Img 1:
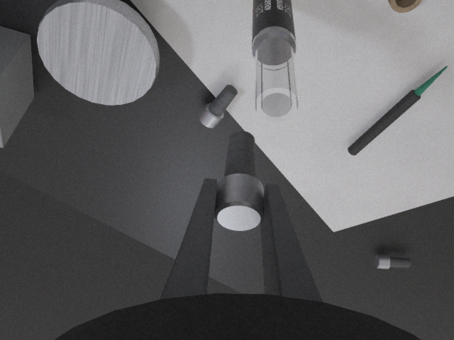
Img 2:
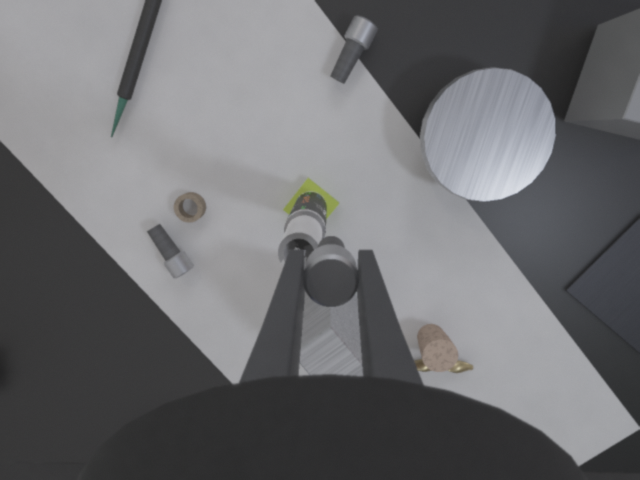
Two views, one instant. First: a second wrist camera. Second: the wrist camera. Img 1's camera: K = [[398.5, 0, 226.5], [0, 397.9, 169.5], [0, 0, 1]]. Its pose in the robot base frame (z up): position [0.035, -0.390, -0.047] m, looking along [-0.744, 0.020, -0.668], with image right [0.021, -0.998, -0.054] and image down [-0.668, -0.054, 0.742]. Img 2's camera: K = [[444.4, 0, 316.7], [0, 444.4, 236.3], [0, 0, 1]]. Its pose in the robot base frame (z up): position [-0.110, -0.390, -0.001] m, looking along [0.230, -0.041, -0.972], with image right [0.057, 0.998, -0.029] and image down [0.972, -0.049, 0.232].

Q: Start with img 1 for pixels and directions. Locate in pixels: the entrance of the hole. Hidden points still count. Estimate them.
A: (276, 105)

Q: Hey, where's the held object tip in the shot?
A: (241, 140)

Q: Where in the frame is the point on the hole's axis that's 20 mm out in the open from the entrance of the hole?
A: (278, 140)

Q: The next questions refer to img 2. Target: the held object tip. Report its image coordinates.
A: (331, 249)

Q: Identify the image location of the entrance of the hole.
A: (299, 253)

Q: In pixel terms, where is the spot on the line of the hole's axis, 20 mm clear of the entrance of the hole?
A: (295, 268)

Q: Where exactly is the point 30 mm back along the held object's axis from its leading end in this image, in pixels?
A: (330, 275)

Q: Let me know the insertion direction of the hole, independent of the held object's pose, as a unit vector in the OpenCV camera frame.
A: [0.03, -0.23, 0.97]

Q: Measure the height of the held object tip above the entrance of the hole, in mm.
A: 15.5 mm

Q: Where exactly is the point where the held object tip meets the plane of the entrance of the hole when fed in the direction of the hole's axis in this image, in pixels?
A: (331, 238)

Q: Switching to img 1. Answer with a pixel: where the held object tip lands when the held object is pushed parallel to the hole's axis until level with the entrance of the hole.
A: (242, 113)

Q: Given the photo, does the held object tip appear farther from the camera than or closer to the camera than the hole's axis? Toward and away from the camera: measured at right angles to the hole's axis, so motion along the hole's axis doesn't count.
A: Farther

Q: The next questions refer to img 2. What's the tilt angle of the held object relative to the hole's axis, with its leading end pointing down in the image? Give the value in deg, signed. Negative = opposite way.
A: 0
